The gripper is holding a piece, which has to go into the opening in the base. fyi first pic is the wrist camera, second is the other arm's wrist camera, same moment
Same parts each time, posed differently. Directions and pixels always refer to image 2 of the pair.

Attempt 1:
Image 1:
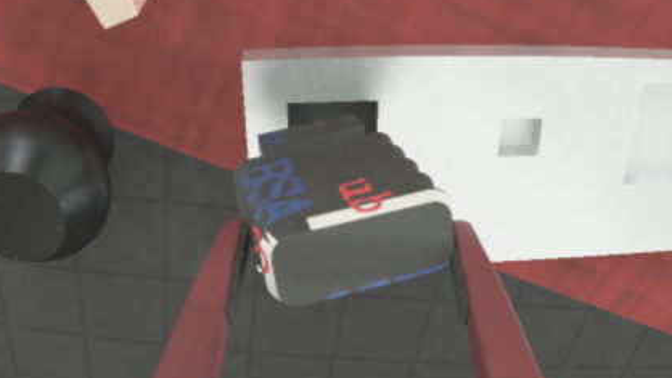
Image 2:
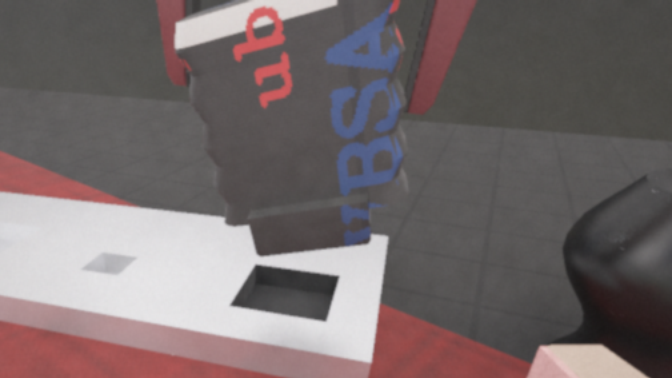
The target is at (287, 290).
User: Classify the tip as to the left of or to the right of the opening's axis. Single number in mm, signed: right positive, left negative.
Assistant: +5.8
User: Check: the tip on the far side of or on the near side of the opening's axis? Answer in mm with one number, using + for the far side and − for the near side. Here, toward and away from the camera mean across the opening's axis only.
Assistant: -4.5
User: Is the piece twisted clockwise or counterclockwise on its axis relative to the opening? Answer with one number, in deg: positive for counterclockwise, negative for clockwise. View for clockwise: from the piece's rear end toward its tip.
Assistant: +5.1
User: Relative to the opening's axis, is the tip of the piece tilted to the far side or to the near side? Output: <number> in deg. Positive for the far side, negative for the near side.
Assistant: +4.9
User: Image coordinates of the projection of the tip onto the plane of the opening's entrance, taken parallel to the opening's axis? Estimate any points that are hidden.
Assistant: (309, 300)

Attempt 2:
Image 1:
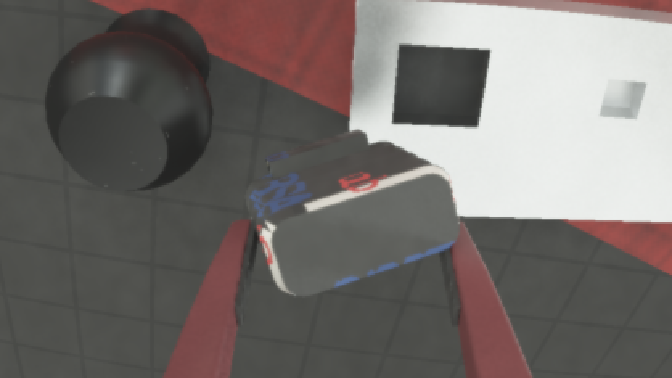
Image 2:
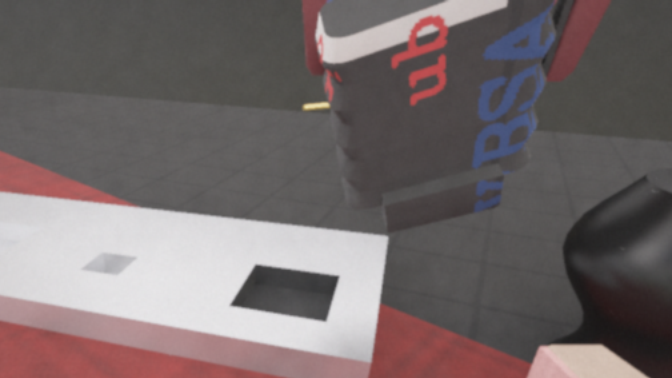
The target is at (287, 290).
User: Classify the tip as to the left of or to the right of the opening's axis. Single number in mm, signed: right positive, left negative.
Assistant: +30.8
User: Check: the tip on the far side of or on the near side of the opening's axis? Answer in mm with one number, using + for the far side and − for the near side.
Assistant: +15.3
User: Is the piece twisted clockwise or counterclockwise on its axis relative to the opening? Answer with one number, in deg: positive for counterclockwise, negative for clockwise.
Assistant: +14.7
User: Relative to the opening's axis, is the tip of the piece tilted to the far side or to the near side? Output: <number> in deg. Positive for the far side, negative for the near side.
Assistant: +25.0
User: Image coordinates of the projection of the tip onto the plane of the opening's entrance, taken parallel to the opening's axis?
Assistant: (408, 277)

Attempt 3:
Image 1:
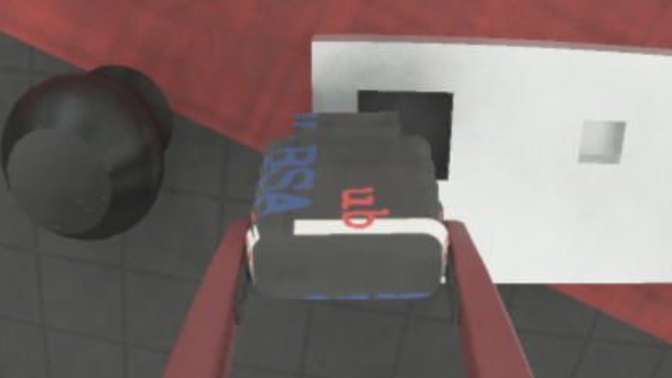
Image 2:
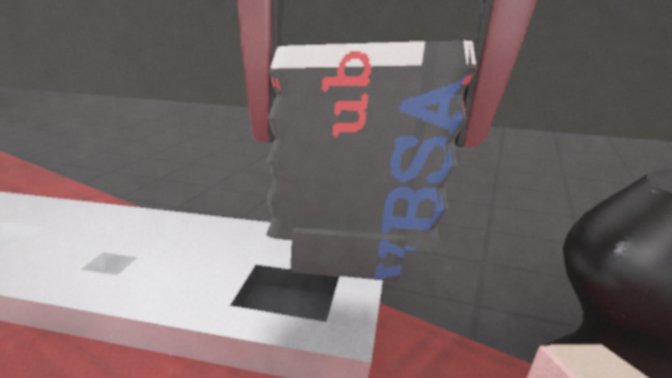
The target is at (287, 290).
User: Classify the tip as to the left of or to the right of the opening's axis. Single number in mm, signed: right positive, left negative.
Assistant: +14.2
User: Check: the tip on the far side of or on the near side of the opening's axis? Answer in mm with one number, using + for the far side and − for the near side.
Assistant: -0.3
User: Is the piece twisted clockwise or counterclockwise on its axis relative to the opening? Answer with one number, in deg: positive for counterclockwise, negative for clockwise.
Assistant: +0.9
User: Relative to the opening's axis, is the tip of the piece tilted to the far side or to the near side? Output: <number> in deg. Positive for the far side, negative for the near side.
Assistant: -7.0
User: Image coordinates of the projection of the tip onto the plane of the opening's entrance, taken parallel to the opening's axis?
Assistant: (342, 295)

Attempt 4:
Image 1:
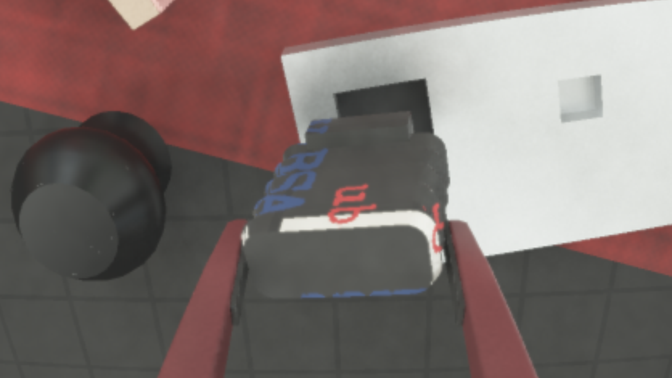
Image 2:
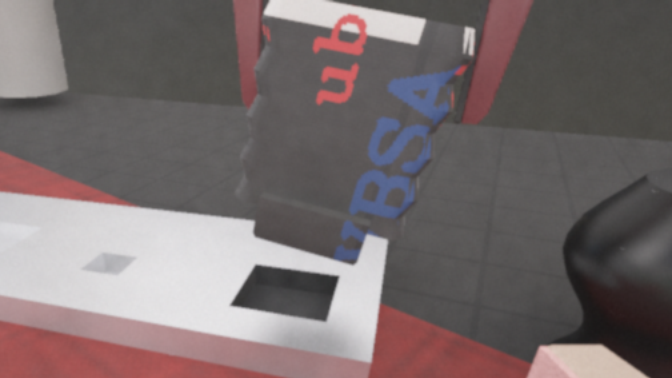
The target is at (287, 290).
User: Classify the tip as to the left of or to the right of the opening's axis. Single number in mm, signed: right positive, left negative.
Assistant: +5.2
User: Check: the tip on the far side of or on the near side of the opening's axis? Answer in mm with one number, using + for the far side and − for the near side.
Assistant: 0.0
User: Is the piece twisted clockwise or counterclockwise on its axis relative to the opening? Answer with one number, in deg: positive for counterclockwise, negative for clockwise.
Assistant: -1.0
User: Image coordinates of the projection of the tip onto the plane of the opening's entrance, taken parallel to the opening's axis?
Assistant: (307, 291)

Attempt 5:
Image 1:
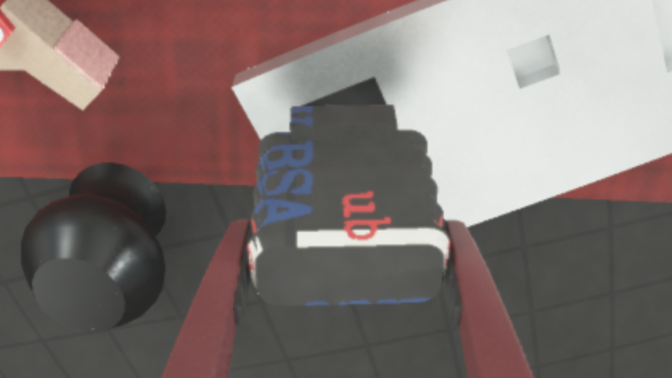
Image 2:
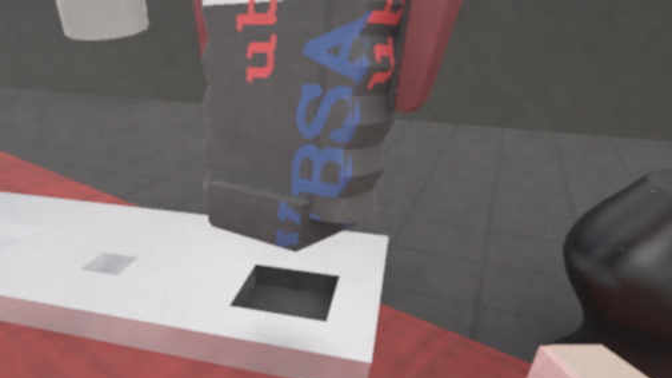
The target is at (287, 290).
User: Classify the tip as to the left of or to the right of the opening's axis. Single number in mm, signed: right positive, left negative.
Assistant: -2.0
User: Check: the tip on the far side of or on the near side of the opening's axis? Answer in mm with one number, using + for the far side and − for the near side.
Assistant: -6.6
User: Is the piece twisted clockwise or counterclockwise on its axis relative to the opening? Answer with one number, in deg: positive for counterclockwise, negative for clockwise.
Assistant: -23.2
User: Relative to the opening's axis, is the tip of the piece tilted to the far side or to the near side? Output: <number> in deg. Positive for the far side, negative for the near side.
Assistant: -4.7
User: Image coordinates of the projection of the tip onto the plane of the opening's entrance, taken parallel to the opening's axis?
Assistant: (278, 302)
